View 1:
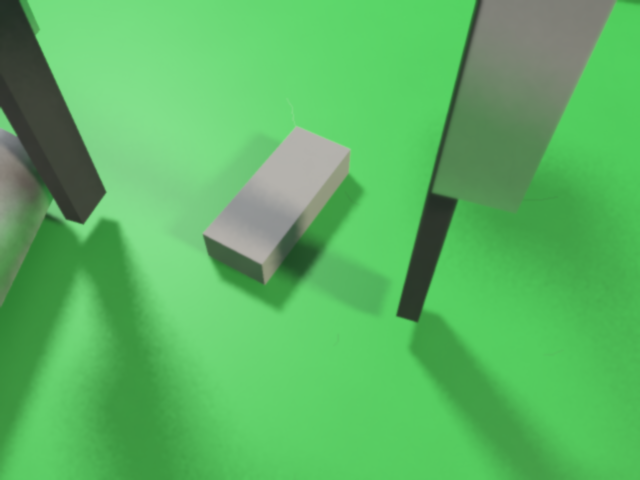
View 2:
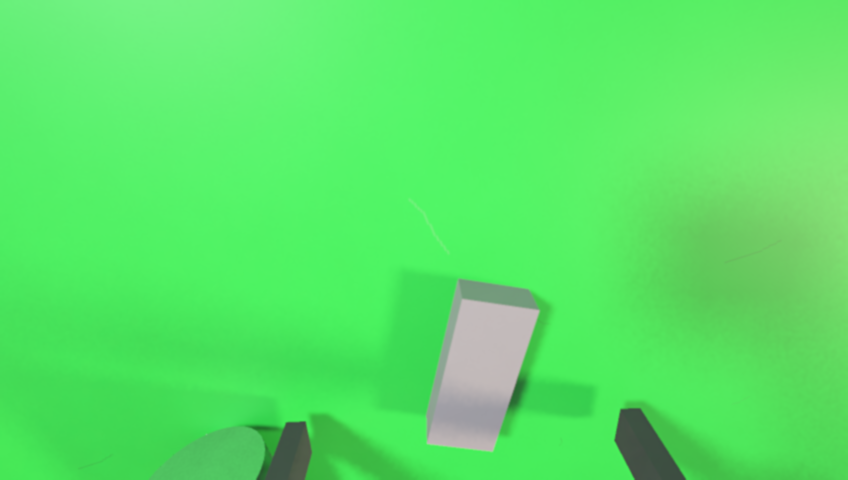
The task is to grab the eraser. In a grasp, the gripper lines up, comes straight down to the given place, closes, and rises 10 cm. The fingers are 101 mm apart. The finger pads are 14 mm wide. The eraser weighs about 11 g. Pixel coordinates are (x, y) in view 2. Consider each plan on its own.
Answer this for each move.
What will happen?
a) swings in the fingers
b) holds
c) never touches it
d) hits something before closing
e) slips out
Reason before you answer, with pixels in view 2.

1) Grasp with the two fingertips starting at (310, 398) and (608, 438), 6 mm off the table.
Way in: clear.
The fingers overlap it by 6 mm from their tips.
Width at the pads: 21 mm
Once gripped, the pads press on it head-on.
Weight: about 11 g
Center of mass: (476, 368), 22 mm horizontally from the middle of where it's gripped
The pads can hold that.
Answer: b

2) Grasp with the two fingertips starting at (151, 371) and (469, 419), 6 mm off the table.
Way in: a finger hits the eraser at (484, 450).
Answer: d
